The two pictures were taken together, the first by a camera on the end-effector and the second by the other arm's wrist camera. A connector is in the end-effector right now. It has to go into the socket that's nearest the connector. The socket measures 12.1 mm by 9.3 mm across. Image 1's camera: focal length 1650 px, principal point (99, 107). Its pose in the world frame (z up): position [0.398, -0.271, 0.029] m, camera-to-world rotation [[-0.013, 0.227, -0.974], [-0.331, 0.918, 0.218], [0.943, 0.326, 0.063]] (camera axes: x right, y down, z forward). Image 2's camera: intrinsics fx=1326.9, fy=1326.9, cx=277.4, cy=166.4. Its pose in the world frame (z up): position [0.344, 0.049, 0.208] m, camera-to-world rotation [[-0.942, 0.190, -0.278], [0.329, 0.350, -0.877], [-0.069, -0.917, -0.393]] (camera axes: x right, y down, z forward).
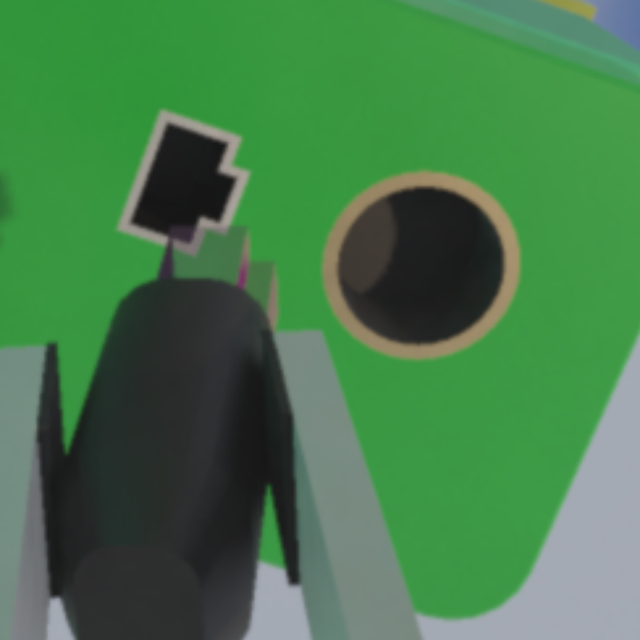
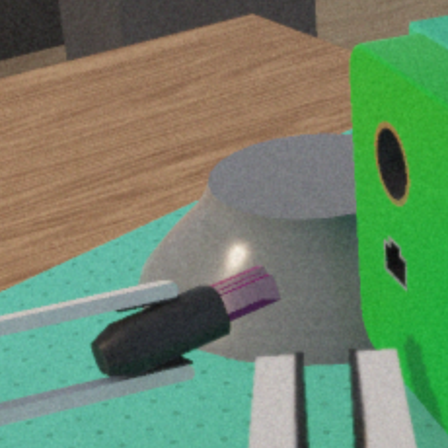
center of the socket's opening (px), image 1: (178, 183)
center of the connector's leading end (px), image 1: (213, 285)
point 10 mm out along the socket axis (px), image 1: (182, 210)
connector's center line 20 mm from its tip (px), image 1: (187, 403)
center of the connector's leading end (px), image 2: (268, 286)
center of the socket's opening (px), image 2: (395, 264)
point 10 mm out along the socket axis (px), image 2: (359, 273)
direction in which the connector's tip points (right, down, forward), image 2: [0.86, -0.34, 0.39]
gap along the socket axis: 34 mm
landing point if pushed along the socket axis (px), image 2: (394, 257)
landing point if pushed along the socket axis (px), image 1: (196, 181)
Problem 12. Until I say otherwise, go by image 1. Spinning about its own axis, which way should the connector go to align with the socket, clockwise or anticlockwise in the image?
It should go clockwise.
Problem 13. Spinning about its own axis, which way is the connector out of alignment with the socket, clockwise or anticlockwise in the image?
It's out anticlockwise.
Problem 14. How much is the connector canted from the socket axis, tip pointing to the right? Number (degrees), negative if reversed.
10
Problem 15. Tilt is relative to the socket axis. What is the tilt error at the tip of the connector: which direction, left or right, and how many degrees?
Right, 10°
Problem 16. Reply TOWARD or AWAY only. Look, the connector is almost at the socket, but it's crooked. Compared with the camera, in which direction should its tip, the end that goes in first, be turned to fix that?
AWAY
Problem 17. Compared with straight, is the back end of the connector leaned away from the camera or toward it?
Away from the camera
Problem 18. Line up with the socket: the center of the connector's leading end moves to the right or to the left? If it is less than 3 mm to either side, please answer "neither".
neither
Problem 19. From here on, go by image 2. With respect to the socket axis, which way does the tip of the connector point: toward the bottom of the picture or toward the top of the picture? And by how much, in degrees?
10 degrees up
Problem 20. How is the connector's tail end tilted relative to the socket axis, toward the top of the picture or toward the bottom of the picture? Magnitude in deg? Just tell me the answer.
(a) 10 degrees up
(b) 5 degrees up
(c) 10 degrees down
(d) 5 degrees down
c
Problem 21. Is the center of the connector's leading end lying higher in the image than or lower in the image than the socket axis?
higher
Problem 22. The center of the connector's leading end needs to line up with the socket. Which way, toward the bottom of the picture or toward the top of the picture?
down
